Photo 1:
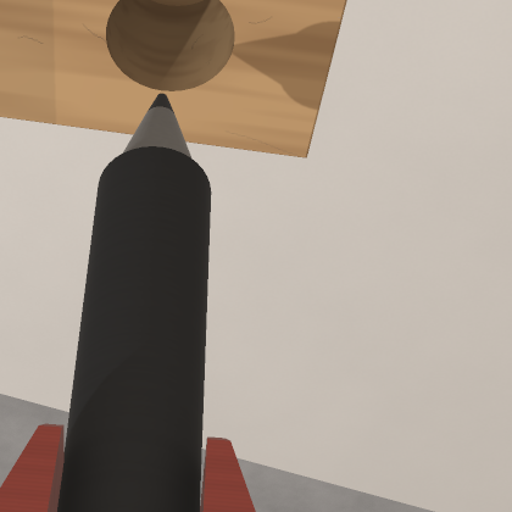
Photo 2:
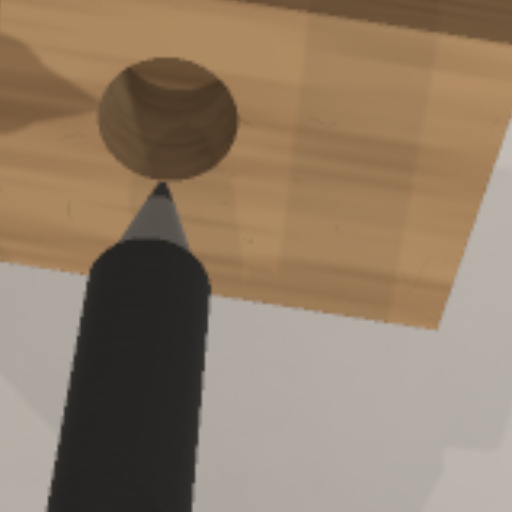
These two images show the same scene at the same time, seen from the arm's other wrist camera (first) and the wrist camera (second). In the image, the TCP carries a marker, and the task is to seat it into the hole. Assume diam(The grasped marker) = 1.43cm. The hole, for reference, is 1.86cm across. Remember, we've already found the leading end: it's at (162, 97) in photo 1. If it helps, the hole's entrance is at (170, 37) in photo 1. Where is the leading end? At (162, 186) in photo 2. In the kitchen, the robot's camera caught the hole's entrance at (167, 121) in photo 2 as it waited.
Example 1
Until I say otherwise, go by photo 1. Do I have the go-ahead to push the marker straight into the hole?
Yes. It's lined up and straight, so guide it straight in.
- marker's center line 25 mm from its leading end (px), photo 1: (152, 212)
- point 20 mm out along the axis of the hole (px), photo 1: (163, 118)
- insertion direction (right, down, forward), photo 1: [0.07, -0.70, 0.71]
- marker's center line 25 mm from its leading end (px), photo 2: (146, 310)
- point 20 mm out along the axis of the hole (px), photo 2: (156, 207)
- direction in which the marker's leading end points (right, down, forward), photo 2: [0.10, -0.70, 0.71]
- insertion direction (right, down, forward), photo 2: [0.10, -0.69, 0.71]
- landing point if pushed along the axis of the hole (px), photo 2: (170, 121)
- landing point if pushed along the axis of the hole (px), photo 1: (167, 36)
